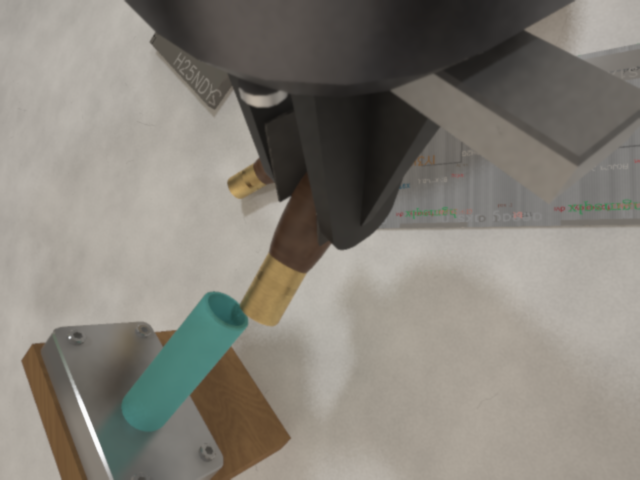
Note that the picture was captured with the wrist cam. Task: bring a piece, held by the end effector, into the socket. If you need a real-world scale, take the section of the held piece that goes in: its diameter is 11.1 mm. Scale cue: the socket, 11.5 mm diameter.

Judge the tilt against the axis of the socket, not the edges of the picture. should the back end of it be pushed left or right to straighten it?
right
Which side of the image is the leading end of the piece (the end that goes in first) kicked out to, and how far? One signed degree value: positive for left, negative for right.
-10°
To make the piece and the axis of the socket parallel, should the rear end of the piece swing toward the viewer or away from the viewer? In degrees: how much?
toward, 9°
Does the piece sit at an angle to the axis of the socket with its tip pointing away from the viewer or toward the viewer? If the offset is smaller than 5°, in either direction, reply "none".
toward
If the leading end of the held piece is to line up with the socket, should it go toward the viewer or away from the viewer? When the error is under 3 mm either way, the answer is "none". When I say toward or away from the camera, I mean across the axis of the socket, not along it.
none
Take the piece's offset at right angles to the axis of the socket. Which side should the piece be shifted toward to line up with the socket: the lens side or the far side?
the far side
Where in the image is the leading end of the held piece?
(258, 314)
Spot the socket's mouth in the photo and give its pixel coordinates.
(227, 309)
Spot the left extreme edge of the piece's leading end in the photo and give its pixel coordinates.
(240, 304)
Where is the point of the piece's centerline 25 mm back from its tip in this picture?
(306, 229)
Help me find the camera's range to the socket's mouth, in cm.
10.7 cm
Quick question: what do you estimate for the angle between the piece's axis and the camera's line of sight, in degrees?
70°
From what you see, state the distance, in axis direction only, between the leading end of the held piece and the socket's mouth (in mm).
5.8 mm
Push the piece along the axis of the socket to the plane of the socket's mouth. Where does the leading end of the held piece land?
(245, 329)
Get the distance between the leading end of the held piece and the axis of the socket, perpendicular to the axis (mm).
7.4 mm
